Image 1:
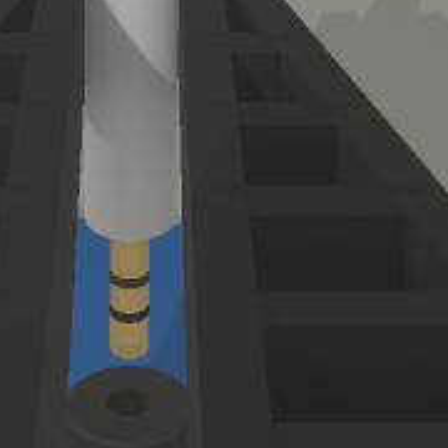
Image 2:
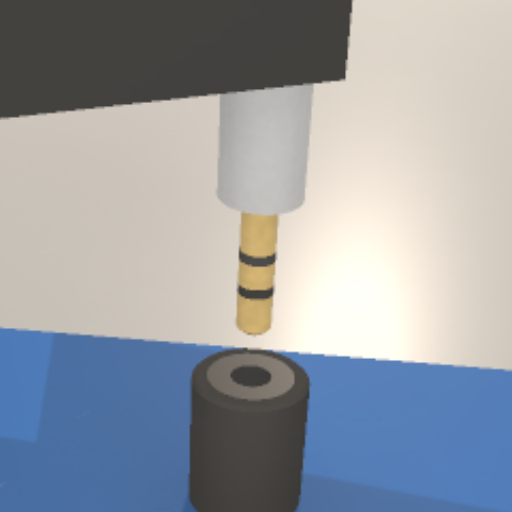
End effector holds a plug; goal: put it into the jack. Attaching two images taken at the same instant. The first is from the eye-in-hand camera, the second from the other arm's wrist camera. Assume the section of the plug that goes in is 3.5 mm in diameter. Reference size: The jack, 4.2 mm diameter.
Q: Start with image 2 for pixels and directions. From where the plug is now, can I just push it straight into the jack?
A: Yes. It's lined up and straight, so guide it straight in.
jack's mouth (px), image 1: (128, 402)
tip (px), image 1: (129, 351)
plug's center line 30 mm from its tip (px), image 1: (131, 53)
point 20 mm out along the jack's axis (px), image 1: (128, 210)
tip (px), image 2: (253, 329)
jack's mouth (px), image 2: (251, 376)
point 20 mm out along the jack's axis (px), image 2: (261, 189)
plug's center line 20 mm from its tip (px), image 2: (264, 132)
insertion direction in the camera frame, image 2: [-0.08, 0.78, 0.62]
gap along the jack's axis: 5.5 mm
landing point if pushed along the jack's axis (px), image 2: (250, 376)
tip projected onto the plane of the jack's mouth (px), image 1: (129, 402)
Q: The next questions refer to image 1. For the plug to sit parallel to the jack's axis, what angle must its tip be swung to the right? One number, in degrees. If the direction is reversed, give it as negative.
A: 0
